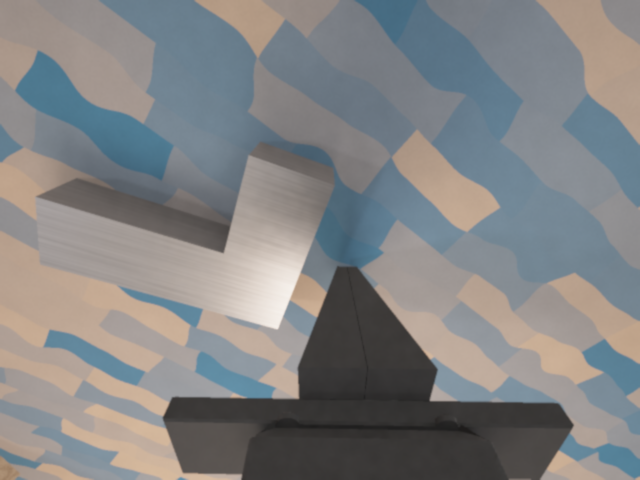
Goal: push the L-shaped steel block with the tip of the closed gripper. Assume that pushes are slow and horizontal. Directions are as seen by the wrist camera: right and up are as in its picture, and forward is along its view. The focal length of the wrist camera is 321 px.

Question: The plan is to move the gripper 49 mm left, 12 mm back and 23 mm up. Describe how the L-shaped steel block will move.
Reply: It slides, and turns counterclockwise by about 20° (seen from above).

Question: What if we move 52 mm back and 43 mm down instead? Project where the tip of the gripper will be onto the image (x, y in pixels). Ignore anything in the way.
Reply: (362, 468)
